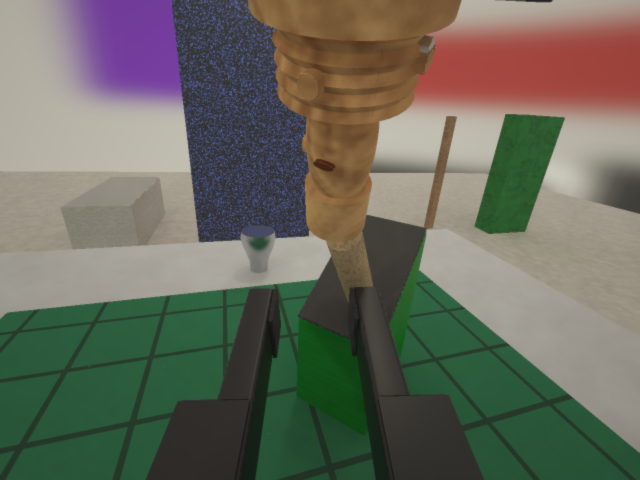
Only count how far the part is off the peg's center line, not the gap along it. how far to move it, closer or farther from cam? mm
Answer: farther, 4.5 mm
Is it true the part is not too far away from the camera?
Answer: Yes
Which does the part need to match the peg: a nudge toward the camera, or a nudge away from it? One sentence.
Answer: It needs a nudge away from the camera.
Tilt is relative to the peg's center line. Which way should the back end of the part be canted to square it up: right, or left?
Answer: It should be canted left.
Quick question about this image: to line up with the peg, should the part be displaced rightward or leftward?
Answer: It should be displaced rightward.
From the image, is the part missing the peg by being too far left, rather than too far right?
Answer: Yes
